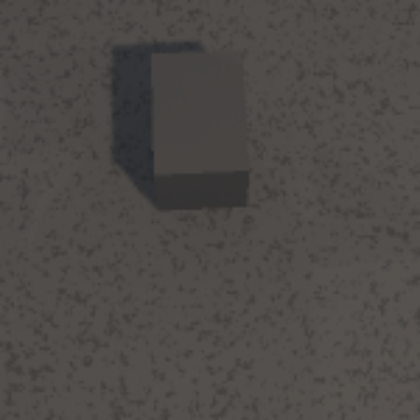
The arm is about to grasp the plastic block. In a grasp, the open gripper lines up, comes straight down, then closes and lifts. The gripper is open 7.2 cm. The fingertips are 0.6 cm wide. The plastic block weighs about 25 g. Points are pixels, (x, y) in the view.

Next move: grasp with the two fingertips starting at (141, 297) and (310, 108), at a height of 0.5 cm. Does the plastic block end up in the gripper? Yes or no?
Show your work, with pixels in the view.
Way in: clear.
The fingers overlap it by 2.7 cm from their tips.
They meet a corner or a slope.
That's too steep for friction to hold.
Answer: No
